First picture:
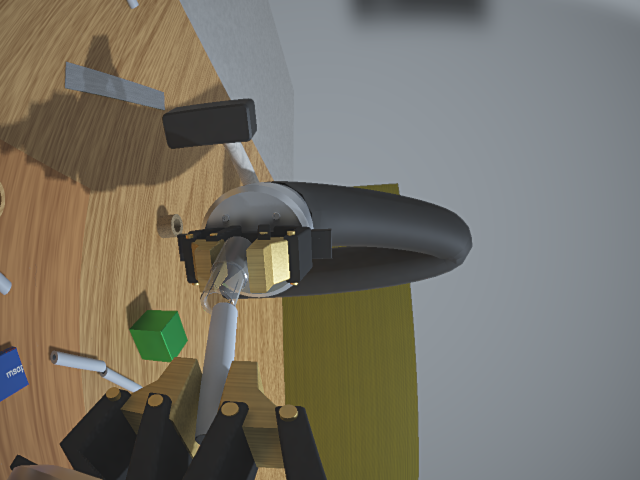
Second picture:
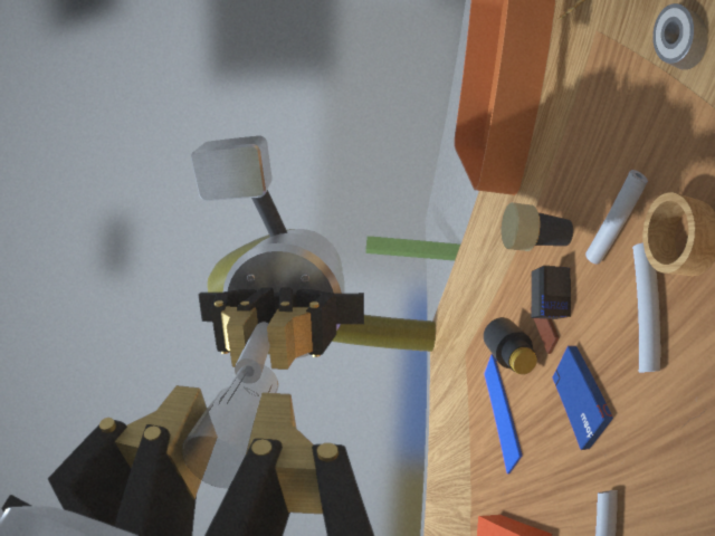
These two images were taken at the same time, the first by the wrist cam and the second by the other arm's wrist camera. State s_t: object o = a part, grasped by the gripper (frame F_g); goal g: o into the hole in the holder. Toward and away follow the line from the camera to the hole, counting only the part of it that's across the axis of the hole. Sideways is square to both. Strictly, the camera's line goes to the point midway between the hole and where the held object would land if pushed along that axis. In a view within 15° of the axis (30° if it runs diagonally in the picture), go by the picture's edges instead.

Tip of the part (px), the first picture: (224, 311)
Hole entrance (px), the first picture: (217, 304)
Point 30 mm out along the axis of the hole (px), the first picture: (197, 353)
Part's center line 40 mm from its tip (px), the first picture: (216, 393)
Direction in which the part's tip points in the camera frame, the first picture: [-0.15, -0.49, 0.86]
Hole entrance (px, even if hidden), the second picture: (257, 382)
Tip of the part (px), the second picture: (247, 371)
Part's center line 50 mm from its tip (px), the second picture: (262, 335)
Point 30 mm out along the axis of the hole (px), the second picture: (274, 351)
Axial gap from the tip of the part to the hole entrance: 0.0066 m
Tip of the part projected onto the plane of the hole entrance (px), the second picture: (243, 378)
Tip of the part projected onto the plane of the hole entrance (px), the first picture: (228, 302)

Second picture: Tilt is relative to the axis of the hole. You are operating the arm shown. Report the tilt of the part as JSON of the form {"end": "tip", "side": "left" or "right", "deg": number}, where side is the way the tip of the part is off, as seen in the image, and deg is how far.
{"end": "tip", "side": "right", "deg": 4.2}

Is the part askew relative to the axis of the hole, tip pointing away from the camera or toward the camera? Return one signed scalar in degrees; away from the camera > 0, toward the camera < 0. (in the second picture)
-7.3

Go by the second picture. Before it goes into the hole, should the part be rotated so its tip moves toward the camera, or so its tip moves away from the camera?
It should be rotated so its tip moves away from the camera.

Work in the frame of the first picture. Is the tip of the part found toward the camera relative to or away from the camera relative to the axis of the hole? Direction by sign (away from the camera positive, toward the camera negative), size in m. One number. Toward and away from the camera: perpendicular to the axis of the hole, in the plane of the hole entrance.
-0.0035

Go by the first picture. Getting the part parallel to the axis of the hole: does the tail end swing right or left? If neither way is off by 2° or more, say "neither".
Left
